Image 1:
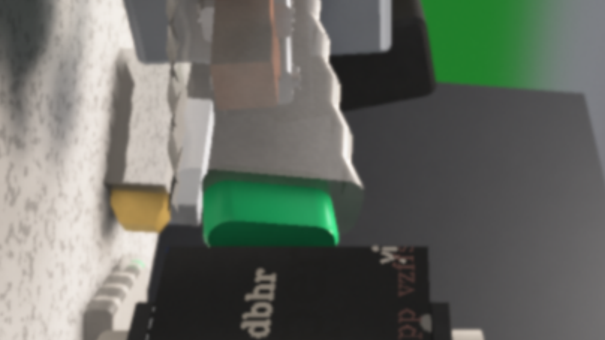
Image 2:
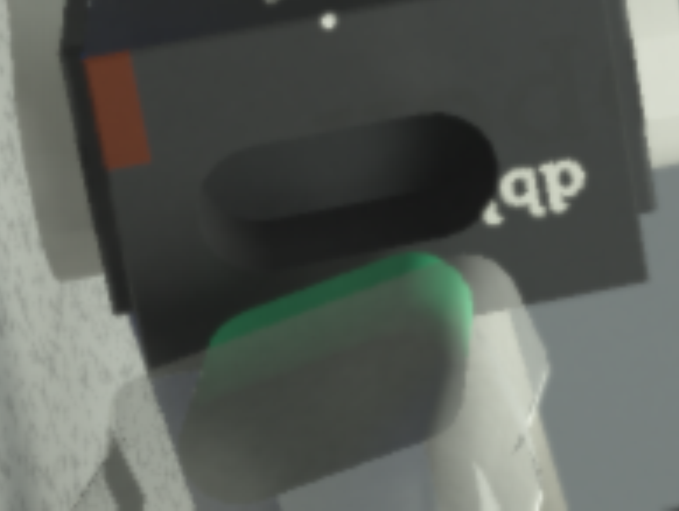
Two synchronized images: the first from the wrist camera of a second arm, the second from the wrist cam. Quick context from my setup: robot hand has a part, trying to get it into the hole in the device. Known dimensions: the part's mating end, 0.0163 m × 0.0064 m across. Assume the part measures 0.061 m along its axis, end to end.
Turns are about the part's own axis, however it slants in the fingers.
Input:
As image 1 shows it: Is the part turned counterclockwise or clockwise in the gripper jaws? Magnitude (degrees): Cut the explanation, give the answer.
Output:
Clockwise, 15°
